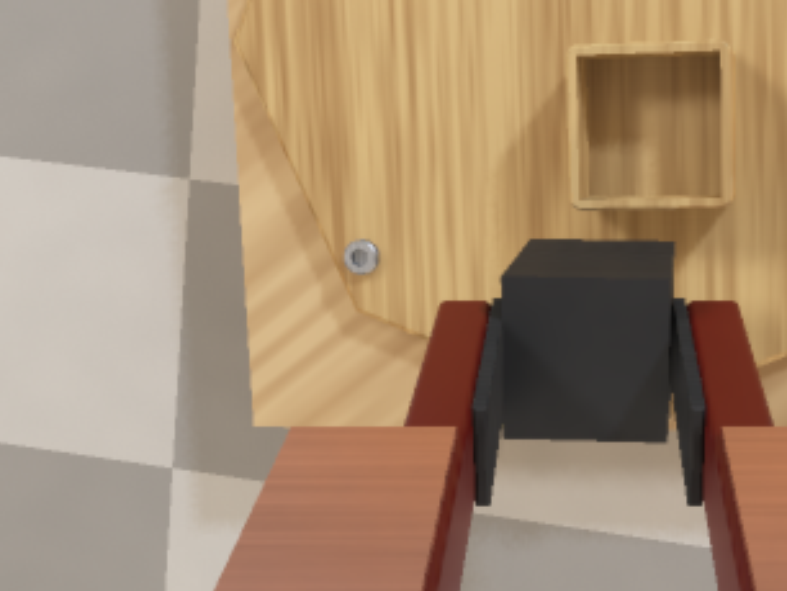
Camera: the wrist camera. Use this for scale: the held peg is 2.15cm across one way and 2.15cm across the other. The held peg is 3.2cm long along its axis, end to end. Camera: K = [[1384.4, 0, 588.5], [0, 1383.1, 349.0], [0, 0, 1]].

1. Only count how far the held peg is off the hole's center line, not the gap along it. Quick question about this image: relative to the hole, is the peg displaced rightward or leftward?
It's displaced leftward.
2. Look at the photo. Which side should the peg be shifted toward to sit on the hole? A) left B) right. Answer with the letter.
B
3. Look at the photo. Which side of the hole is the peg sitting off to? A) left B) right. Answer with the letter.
A
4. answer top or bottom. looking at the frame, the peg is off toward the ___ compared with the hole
bottom
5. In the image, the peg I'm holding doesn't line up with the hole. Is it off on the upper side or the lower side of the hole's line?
lower
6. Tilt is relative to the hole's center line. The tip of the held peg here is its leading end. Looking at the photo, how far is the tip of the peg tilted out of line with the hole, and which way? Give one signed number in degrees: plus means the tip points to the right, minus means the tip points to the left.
-4°
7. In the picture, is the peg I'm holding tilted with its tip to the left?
Yes
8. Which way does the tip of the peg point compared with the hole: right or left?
Left
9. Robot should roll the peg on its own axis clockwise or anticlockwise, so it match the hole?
anticlockwise
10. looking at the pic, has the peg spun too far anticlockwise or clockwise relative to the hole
clockwise
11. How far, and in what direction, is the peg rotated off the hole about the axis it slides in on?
2 degrees clockwise
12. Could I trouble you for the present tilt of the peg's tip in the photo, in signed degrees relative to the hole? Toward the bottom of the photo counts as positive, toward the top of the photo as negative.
-4°
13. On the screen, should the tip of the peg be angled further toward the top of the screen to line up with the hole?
No
